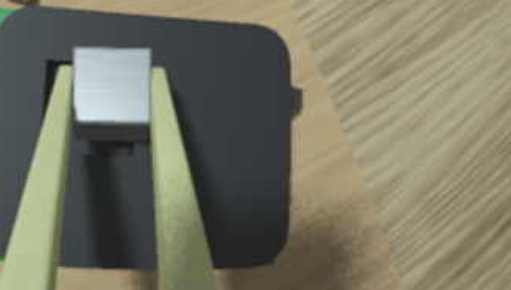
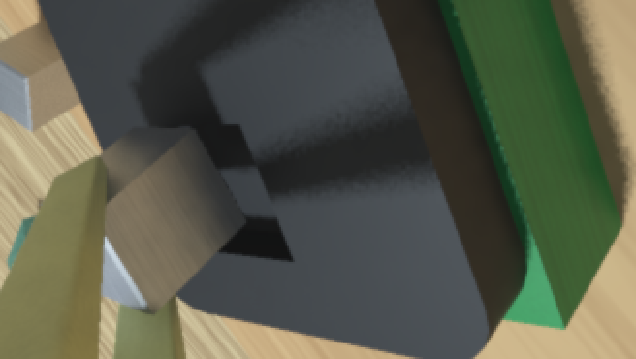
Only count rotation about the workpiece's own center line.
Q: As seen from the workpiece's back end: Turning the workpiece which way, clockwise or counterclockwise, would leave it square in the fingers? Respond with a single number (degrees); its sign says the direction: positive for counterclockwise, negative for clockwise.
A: 0
